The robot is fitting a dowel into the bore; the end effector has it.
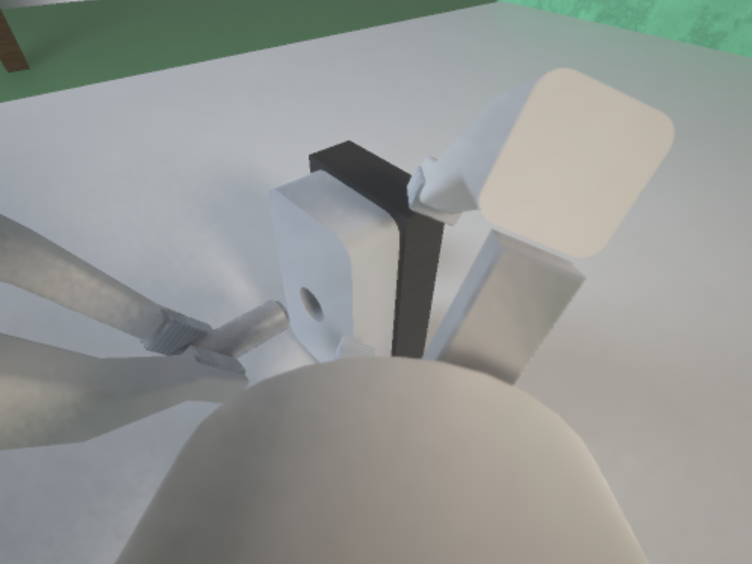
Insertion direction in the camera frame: [0.74, -0.44, 0.51]
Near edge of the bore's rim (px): (318, 301)

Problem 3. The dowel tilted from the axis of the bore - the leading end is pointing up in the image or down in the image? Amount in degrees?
0°

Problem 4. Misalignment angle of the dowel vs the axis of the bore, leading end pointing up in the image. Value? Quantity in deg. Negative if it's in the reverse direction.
0
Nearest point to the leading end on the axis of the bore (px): (286, 319)
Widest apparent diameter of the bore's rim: 40 px
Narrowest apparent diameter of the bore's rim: 14 px
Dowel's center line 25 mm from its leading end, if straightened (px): (225, 344)
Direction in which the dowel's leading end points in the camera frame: [0.74, -0.44, 0.51]
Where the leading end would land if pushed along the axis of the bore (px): (308, 297)
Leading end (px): (283, 311)

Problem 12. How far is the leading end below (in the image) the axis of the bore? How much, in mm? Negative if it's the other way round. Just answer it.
-3.5
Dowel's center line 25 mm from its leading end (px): (225, 344)
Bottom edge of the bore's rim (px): (321, 322)
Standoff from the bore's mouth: 12.4 mm
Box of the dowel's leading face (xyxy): [276, 301, 289, 322]
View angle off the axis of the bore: 69°
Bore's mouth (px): (311, 305)
